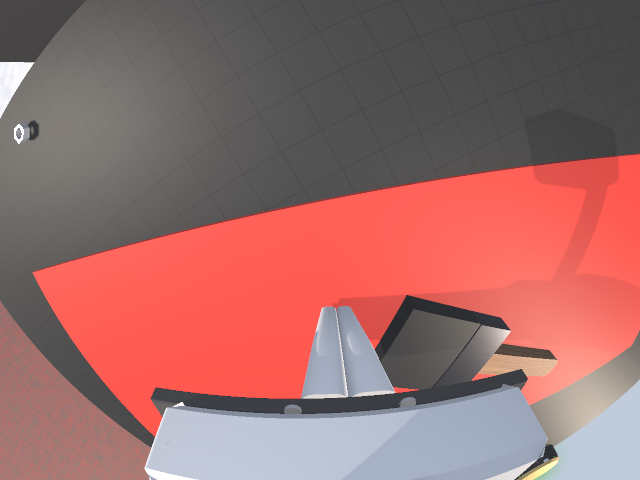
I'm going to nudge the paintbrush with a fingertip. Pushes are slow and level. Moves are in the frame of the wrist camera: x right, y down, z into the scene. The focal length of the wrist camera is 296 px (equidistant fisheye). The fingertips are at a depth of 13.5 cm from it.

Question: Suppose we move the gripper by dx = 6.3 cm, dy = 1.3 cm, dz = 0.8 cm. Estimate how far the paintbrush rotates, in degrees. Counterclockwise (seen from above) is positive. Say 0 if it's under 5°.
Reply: -11

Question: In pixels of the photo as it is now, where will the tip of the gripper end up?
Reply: (451, 327)

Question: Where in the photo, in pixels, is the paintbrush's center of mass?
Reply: (471, 356)

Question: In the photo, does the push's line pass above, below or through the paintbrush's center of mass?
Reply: Above it
